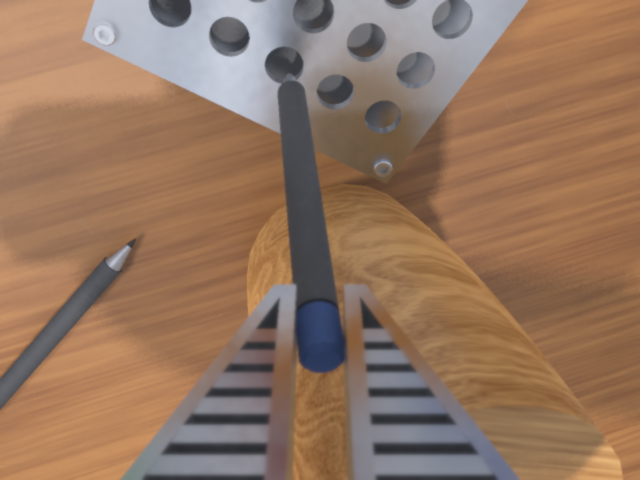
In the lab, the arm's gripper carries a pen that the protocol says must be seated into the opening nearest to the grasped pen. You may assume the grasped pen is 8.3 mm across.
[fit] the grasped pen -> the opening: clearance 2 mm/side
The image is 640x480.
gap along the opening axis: 0.2 mm
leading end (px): (288, 72)
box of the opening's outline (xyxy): [264, 46, 303, 83]

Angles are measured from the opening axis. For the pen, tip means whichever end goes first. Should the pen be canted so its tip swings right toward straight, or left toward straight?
Right

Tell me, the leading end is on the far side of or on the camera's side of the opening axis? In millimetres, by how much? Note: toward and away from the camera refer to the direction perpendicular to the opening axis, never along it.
far side, 2.1 mm
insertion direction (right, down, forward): [-0.04, -0.64, 0.76]
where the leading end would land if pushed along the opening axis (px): (288, 72)

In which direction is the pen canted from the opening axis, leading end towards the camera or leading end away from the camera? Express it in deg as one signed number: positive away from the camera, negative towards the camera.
-1

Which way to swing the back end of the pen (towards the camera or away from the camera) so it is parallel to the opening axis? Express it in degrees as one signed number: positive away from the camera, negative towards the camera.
-1
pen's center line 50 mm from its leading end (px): (299, 161)
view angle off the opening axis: 24 deg
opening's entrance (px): (284, 65)
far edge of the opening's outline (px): (284, 84)
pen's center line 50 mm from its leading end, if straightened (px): (289, 158)
